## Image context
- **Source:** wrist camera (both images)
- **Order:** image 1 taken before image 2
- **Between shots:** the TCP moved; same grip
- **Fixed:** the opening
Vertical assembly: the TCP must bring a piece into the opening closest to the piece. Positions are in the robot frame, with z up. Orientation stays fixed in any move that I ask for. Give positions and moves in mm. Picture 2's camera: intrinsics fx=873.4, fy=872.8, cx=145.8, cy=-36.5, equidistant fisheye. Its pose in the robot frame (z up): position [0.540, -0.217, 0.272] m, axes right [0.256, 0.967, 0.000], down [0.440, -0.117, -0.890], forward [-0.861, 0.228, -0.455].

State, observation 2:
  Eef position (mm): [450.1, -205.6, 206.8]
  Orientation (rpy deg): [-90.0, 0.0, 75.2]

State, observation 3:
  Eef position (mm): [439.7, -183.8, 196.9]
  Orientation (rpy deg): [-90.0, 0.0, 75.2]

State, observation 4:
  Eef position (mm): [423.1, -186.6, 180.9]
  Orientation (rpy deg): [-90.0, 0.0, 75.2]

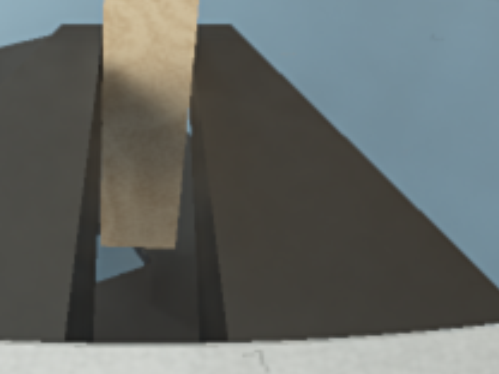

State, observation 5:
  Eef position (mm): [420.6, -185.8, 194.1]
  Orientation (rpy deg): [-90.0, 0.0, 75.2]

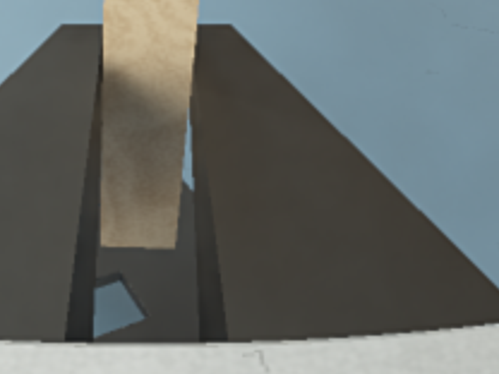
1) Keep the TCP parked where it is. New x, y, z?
[420.6, -185.8, 194.1]
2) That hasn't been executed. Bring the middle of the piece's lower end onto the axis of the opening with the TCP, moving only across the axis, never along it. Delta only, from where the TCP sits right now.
[-0.2, -7.4, 0.0]
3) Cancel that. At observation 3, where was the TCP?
[439.7, -183.8, 196.9]
